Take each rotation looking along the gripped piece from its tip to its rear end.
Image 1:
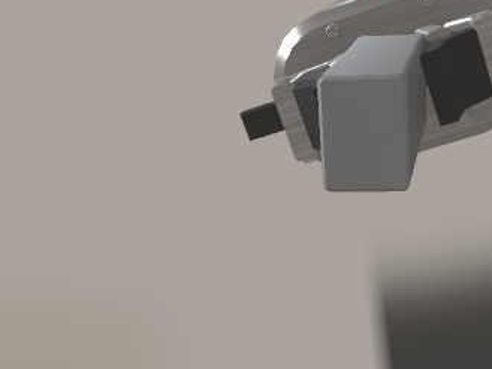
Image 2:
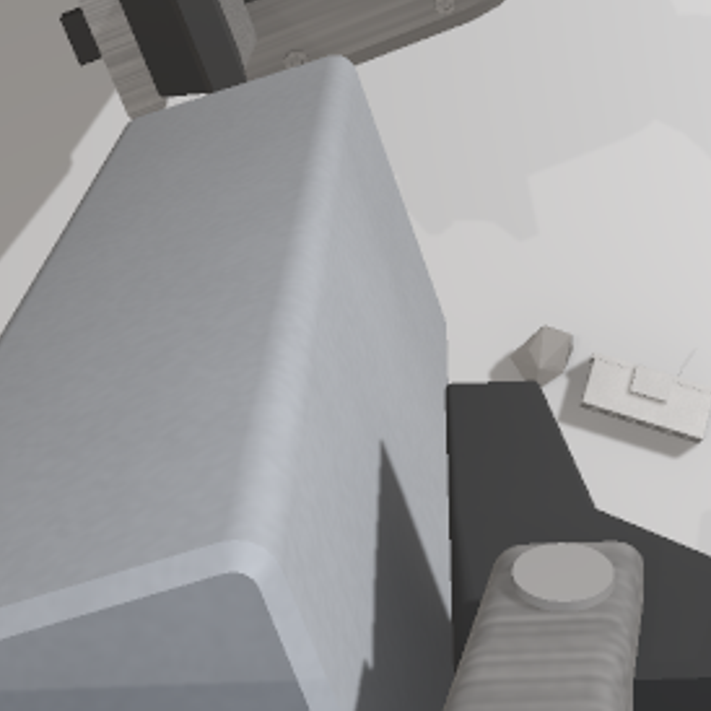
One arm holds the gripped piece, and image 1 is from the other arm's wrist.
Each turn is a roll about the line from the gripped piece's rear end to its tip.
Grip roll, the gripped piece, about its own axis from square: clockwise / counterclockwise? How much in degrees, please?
Clockwise, 16°
